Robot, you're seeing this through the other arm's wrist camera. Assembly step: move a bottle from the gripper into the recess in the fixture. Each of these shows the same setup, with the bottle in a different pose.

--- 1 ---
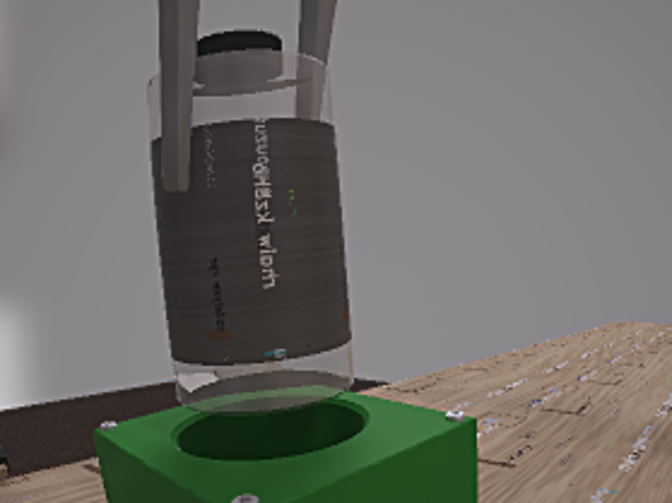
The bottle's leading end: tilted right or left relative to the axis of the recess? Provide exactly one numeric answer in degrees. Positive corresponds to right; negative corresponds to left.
0

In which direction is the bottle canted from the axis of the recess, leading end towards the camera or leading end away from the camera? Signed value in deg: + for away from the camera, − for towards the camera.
0

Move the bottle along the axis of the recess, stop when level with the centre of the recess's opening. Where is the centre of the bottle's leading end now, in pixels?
(269, 423)

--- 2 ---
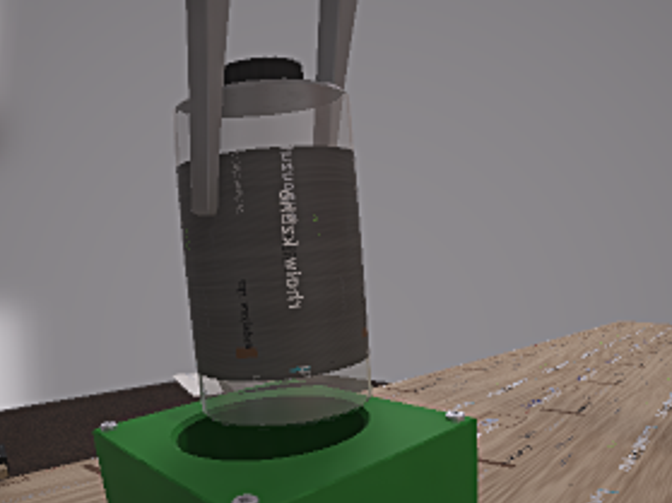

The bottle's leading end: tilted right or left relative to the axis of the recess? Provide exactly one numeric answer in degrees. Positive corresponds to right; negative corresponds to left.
0

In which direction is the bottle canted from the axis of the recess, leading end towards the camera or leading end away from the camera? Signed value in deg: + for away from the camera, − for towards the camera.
0

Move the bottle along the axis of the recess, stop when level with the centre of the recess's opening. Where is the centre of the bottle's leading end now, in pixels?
(288, 414)
